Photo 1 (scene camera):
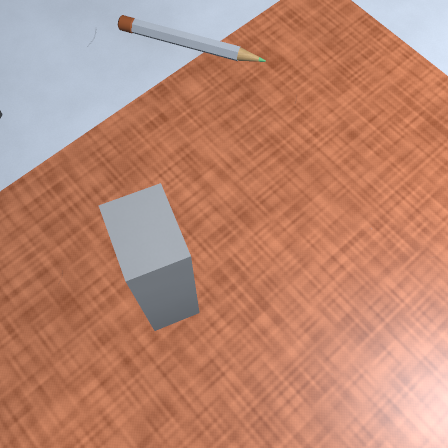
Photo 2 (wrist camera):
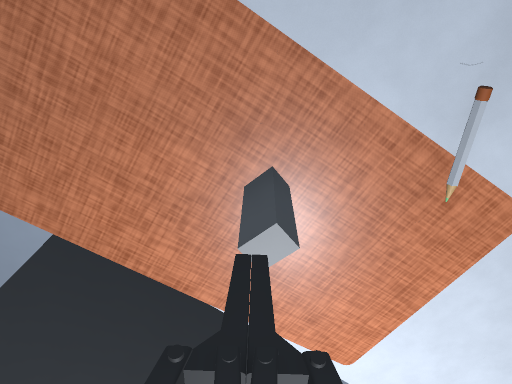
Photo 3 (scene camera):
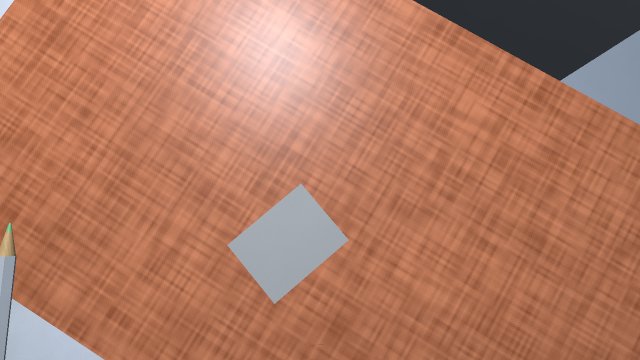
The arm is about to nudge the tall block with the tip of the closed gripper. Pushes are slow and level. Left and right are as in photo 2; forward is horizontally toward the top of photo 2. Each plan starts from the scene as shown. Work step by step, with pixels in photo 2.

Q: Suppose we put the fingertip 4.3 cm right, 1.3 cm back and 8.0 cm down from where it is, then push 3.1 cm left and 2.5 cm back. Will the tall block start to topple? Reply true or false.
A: Center of mass: (267, 212)
Path: (317, 208) to (271, 238)
The push is 8.7 cm up, and the edge of the base is 1.7 cm past the center of mass.
Tipping takes table friction over about 0.2, and most tables have more.
Answer: true

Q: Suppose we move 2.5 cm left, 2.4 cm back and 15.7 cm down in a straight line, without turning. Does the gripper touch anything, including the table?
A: Path of the gripper's tip: (250, 275) to (228, 175)
Height above the table: 16.8 cm to 1.1 cm
After 11.5 cm, a finger hits the tall block at (256, 236).
Answer: Yes

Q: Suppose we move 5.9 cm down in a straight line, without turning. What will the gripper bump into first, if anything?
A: Path of the gripper's tip: (250, 275) to (253, 207)
Height above the table: 16.8 cm to 10.9 cm
Nothing is in the way.
Answer: Nothing
